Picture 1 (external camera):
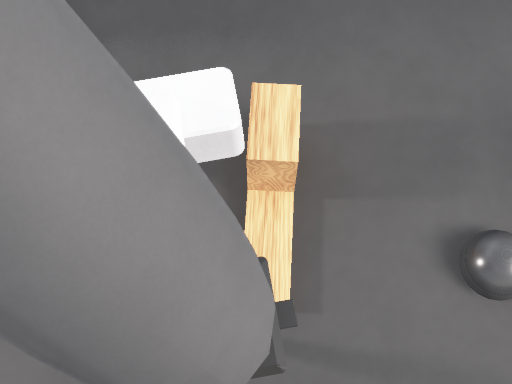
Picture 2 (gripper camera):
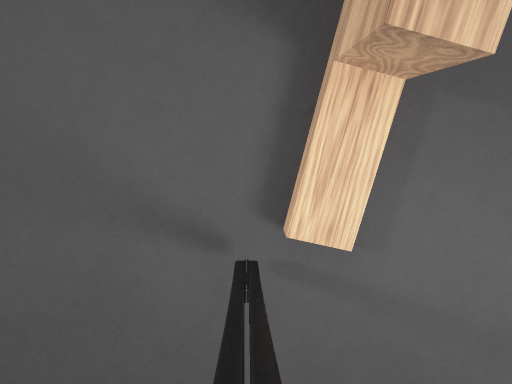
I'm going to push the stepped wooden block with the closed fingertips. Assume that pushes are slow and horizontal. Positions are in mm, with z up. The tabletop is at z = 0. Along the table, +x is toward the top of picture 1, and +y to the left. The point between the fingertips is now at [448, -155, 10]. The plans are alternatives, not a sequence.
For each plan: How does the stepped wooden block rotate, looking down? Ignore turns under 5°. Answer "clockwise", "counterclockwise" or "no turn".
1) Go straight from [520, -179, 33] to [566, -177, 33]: clockwise
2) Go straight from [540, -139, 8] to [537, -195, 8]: counterclockwise
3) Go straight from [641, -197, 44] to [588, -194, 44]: no turn
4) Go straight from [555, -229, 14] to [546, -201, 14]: clockwise
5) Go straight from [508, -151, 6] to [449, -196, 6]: counterclockwise
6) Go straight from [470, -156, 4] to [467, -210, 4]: counterclockwise
